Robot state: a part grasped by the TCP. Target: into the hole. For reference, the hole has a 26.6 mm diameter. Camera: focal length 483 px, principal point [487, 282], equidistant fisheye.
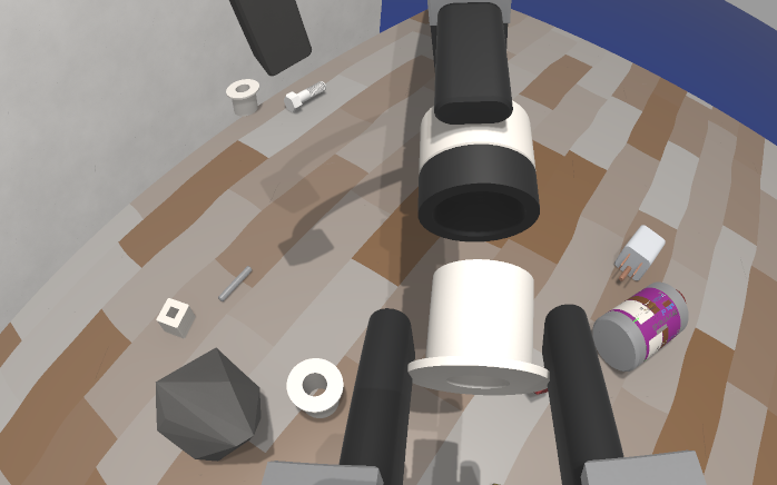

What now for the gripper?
Swing the part's rear end 5° right and 3° away from the camera, pivoting on its leading end. Move the part 0.0026 m away from the camera. Then guide it straight in.
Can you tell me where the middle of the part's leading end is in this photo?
[483, 281]
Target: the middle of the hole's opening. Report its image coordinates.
[479, 215]
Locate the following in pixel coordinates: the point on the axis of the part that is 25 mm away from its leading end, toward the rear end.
[478, 375]
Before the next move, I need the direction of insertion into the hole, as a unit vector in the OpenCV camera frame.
[-0.05, -0.93, 0.35]
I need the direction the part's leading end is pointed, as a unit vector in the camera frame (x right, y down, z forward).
[0.05, -0.92, 0.39]
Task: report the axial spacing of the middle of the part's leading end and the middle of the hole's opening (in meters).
0.0210 m
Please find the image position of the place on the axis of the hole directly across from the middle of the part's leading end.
[482, 285]
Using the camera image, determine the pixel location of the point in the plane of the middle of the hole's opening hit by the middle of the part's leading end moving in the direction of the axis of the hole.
[480, 211]
